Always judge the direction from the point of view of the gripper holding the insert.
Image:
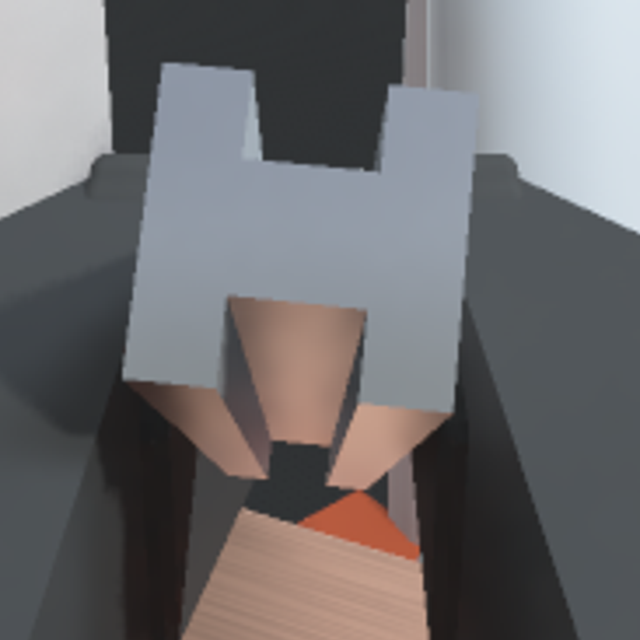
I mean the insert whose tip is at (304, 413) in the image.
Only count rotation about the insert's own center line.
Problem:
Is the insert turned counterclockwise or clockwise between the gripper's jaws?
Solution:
Clockwise
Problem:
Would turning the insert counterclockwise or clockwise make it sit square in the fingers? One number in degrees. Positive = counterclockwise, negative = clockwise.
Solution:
6
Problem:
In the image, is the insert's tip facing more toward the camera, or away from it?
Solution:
Away
